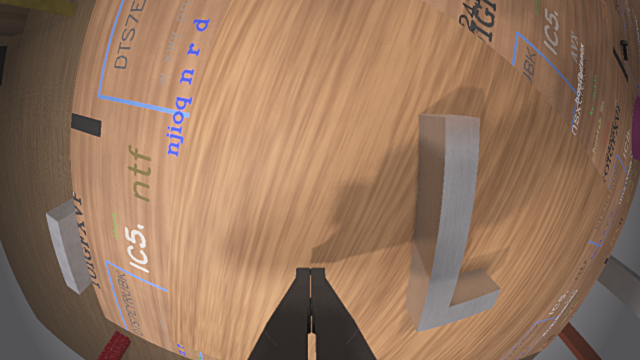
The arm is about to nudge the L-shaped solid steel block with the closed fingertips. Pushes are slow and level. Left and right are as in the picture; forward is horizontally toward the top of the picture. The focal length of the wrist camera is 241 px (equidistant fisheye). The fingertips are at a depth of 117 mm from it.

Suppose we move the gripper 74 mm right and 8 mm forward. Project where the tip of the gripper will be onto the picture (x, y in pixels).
(445, 250)

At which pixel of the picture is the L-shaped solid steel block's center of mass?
(447, 255)

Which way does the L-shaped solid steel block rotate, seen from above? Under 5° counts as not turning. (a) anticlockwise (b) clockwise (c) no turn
c

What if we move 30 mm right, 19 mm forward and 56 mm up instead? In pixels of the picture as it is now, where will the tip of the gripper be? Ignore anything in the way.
(410, 330)
